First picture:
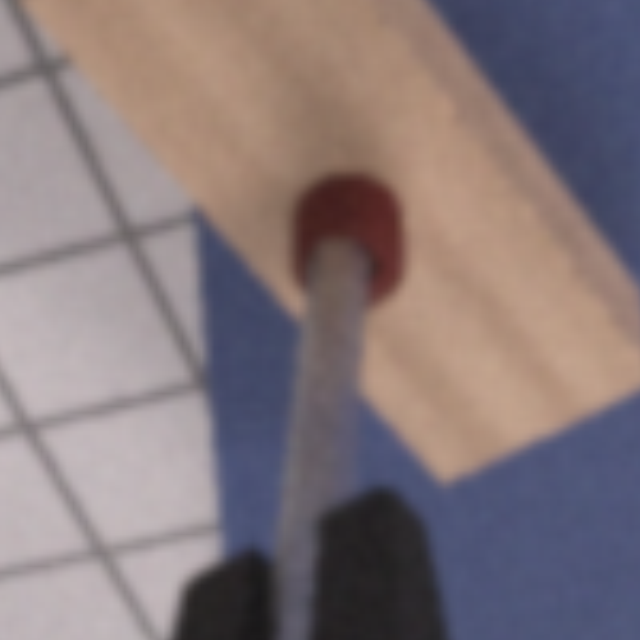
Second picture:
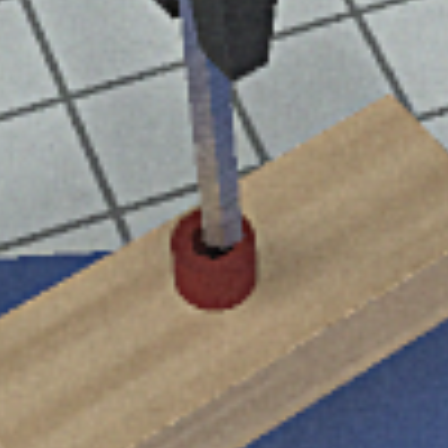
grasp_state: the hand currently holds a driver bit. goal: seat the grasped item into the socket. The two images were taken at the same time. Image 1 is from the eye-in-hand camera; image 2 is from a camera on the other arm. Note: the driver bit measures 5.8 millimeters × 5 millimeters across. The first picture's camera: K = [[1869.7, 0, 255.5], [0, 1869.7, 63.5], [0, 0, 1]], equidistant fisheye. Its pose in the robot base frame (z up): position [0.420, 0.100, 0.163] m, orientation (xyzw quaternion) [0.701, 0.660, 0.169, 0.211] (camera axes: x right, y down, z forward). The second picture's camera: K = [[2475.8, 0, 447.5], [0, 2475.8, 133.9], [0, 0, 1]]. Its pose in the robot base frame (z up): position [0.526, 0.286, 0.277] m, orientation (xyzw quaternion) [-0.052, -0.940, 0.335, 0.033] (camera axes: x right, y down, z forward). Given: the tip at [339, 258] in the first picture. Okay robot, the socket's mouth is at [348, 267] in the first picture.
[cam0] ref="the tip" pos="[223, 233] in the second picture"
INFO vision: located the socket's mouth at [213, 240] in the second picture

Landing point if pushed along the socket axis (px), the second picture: [223, 234]
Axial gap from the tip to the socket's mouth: 0.3 mm

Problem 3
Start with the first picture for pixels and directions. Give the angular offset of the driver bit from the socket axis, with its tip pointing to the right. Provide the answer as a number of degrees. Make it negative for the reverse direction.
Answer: +3

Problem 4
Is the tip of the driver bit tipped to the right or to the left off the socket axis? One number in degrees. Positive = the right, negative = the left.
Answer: +3
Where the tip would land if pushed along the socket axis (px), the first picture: [339, 256]
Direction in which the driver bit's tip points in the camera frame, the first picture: [0.09, -0.53, 0.84]
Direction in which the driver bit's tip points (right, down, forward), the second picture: [0.00, 0.67, 0.74]
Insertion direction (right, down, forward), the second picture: [-0.03, 0.63, 0.77]
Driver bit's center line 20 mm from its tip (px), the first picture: [326, 403]
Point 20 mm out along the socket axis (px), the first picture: [348, 409]
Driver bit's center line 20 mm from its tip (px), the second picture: [212, 127]
